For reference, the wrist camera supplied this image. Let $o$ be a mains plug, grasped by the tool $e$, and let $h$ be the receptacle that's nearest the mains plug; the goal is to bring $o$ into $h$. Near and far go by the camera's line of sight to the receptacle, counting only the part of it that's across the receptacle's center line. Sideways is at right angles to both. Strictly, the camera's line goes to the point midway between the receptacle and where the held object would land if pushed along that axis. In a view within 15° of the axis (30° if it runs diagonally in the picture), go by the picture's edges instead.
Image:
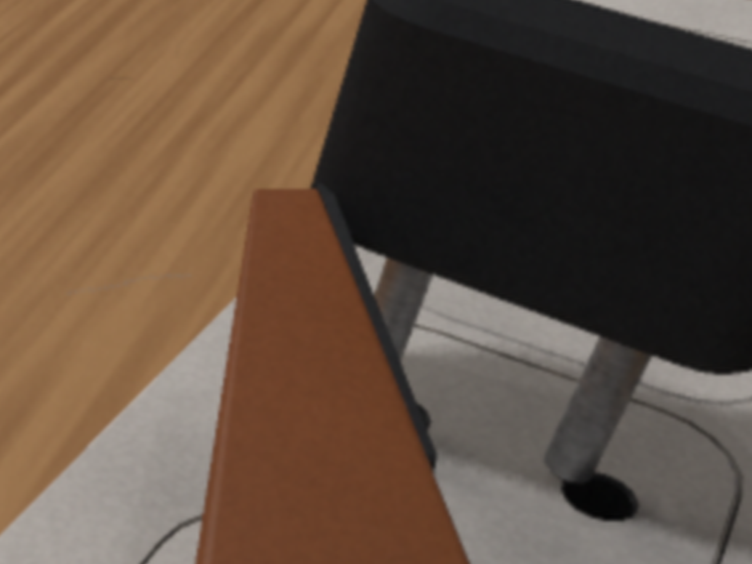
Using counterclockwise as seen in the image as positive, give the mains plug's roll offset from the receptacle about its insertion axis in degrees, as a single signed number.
6
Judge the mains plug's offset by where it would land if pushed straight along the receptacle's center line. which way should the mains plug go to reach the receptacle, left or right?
right
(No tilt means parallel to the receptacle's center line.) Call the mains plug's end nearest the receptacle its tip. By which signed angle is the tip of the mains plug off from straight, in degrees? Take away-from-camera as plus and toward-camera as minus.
-6°
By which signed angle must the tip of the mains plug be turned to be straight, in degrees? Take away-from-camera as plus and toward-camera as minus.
+6°
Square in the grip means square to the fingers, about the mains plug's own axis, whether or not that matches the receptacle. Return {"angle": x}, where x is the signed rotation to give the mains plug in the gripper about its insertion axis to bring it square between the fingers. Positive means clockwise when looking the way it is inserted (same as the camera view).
{"angle": -28}
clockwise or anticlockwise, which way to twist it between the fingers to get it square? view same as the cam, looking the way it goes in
anticlockwise
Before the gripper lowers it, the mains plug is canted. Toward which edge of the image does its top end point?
Right
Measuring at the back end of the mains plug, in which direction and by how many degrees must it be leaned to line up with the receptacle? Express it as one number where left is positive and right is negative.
+7°
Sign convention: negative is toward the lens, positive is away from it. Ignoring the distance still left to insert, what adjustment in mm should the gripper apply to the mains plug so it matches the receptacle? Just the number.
-0.7
